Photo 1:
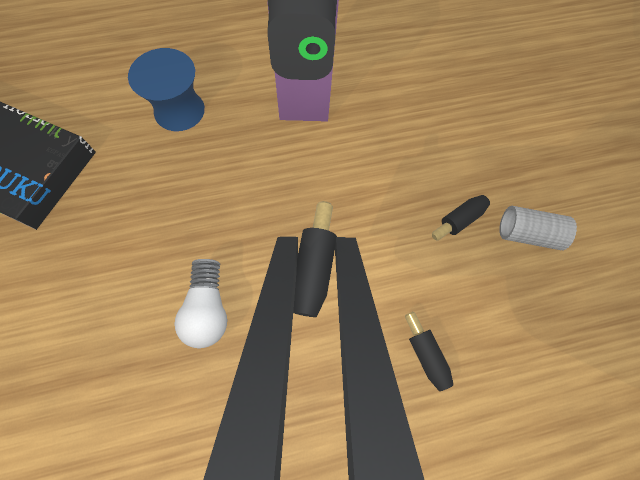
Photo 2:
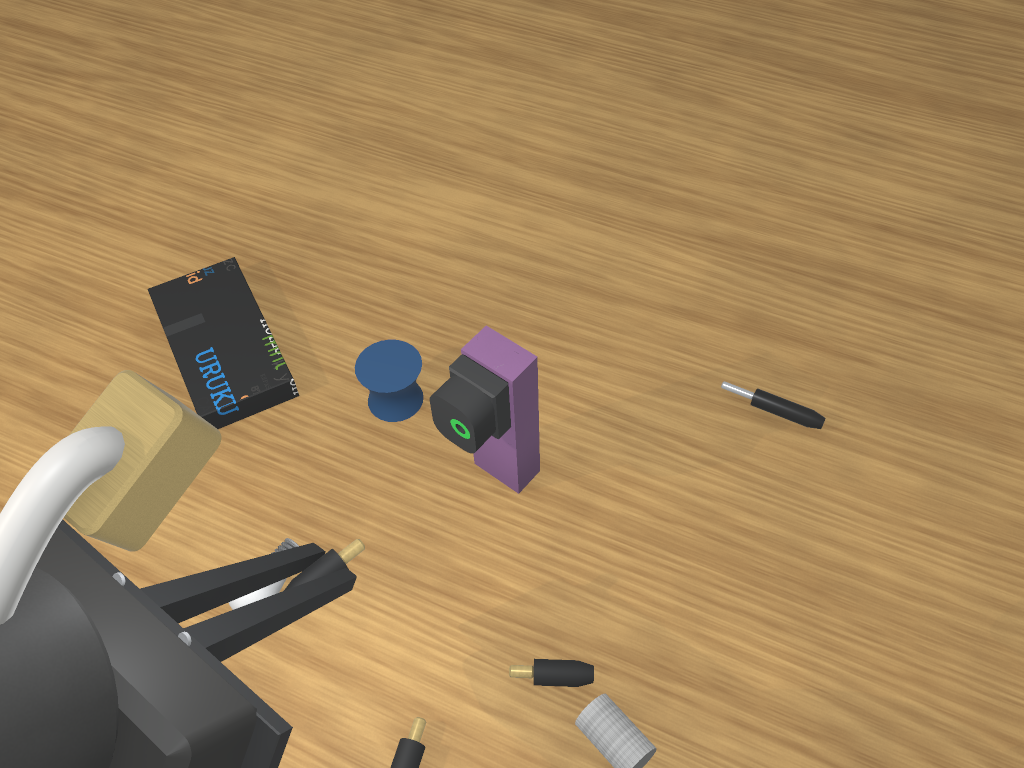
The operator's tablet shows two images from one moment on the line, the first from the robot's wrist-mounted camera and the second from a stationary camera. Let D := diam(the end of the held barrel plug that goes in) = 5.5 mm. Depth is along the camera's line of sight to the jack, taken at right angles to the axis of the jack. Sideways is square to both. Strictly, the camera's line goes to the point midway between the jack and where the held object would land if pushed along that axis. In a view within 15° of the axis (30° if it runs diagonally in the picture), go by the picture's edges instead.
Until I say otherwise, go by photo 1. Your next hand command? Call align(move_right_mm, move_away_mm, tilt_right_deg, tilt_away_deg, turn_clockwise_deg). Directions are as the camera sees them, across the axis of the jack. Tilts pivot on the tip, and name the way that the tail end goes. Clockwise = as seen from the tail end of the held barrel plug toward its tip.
align(-5.0, -0.5, 10, -2, 0)
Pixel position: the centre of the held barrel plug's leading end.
(325, 203)
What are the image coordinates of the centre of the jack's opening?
(313, 48)
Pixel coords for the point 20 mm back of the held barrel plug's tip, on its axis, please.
(314, 260)
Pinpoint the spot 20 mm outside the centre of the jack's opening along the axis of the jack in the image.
(312, 89)
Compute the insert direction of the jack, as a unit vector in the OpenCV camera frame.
[0.01, -0.94, 0.34]
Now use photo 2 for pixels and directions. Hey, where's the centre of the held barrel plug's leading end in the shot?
(362, 542)
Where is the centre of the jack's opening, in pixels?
(460, 428)
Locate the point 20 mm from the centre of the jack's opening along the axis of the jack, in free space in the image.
(430, 459)
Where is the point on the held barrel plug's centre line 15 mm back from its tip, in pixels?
(332, 566)
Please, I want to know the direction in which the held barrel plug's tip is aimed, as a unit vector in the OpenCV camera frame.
[0.75, -0.57, 0.34]
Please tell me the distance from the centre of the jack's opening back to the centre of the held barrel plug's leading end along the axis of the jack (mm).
67.1
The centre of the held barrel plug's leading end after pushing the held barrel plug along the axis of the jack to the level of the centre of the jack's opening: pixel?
(469, 435)
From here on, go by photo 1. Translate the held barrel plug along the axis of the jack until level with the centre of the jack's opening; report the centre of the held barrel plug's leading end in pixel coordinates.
(325, 50)
